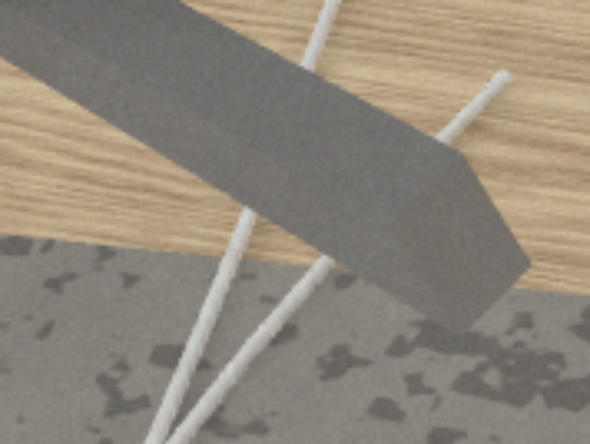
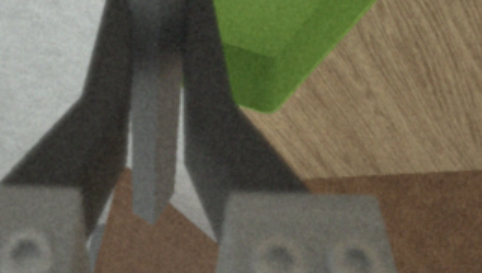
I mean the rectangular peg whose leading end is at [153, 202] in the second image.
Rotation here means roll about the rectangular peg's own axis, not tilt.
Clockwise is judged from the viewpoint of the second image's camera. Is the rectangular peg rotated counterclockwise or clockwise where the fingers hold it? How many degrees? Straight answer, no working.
30.6° clockwise
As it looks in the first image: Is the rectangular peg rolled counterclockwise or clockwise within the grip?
counterclockwise
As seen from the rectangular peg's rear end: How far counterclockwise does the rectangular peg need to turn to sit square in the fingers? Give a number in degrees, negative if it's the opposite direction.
30.6
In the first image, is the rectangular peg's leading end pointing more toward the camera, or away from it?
toward
